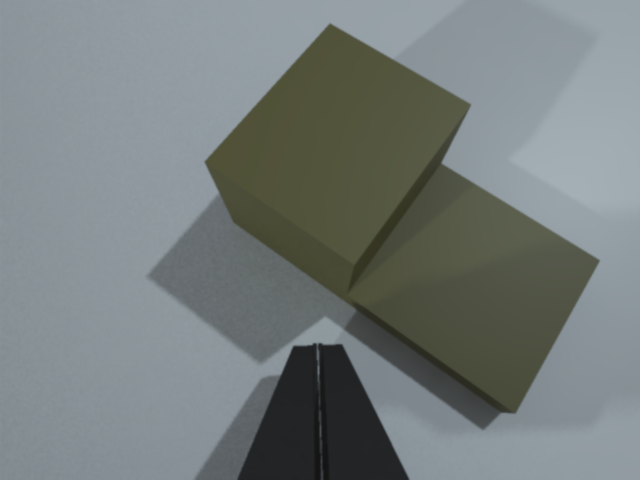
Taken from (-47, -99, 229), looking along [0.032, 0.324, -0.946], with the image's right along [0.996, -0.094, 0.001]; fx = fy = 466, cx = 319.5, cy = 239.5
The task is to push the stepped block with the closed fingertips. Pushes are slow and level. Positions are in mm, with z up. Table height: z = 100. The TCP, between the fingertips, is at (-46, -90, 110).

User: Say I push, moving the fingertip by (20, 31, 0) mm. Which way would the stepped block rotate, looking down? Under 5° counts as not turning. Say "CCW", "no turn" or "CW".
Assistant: CCW

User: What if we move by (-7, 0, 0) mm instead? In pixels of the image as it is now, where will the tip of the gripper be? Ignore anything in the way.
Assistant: (288, 362)

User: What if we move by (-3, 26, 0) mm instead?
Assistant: (299, 260)

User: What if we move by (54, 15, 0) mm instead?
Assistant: (515, 282)
